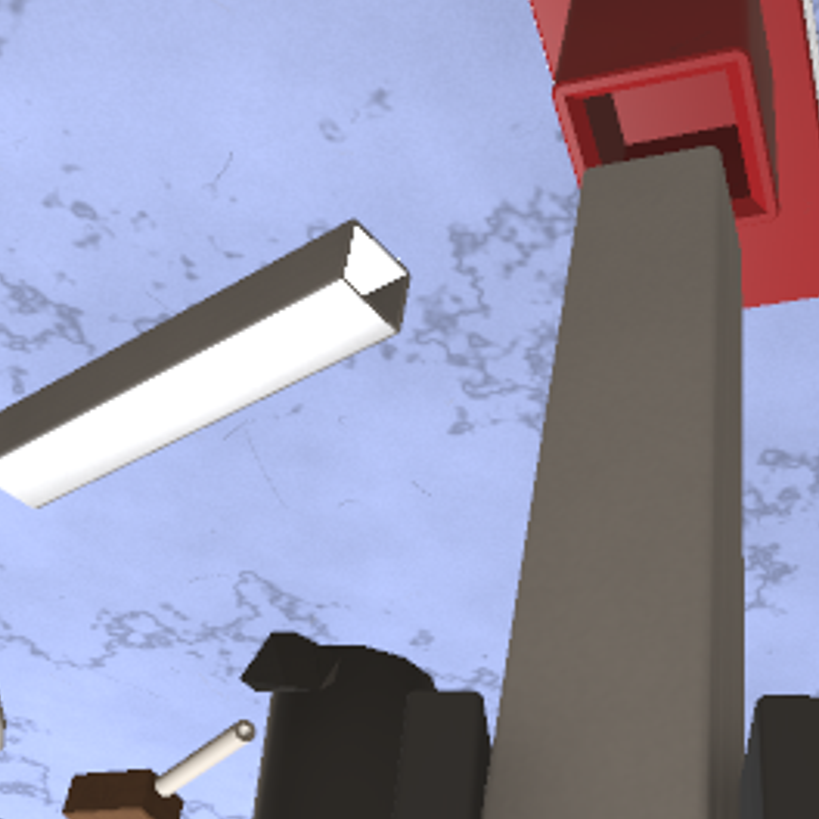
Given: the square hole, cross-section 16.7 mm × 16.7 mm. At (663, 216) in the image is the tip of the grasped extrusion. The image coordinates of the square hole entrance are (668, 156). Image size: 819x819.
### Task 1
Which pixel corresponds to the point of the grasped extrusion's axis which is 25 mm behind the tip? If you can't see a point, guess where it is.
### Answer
(653, 359)
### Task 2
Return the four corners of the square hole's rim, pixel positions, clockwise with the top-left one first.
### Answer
(581, 105), (725, 77), (751, 204), (616, 227)
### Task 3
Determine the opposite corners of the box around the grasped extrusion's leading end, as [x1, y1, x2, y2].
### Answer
[580, 144, 743, 283]
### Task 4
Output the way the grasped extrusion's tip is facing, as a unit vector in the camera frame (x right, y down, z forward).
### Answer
[0.07, -0.69, 0.72]
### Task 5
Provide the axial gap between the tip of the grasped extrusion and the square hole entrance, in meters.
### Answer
0.0133 m
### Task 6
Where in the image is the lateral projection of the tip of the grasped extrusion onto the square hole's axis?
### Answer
(664, 218)
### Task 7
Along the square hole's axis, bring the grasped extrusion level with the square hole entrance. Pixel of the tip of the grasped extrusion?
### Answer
(668, 154)
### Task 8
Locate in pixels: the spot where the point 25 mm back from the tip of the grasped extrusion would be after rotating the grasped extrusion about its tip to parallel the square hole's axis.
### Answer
(654, 359)
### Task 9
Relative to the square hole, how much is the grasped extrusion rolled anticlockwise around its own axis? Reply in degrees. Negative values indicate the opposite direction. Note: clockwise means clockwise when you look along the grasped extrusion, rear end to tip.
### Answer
0.0
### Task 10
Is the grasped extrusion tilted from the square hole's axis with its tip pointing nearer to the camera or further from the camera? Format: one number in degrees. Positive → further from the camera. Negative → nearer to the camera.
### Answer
0.0
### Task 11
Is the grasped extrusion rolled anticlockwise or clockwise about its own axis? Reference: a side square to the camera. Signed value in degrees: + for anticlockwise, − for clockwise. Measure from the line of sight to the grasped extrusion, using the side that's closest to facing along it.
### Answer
15.9
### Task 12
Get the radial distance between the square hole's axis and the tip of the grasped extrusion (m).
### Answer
0.0002 m
